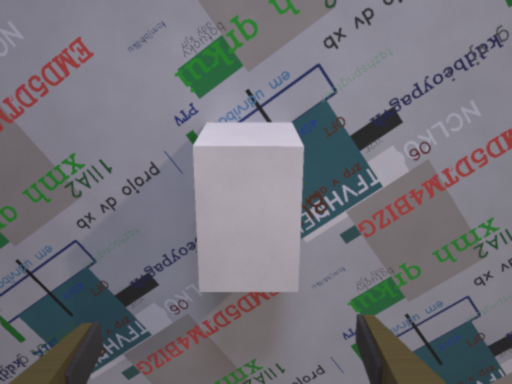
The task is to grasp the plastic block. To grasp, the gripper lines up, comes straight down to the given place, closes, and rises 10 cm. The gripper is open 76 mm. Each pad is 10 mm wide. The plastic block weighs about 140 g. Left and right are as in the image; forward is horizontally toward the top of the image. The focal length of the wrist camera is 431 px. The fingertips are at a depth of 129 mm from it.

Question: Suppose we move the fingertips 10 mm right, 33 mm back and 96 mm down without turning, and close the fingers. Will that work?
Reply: No.

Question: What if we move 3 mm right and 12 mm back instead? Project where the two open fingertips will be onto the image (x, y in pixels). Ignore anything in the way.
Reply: [116, 366] and [362, 359]

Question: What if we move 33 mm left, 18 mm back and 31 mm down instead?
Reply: [47, 321] and [247, 316]

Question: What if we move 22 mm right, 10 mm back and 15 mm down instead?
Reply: [184, 329] and [407, 323]

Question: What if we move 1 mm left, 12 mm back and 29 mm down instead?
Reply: [127, 312] and [331, 306]

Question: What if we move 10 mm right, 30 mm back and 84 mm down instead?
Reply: [183, 278] and [333, 273]

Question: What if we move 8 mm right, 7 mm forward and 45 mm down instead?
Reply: [158, 247] and [351, 241]
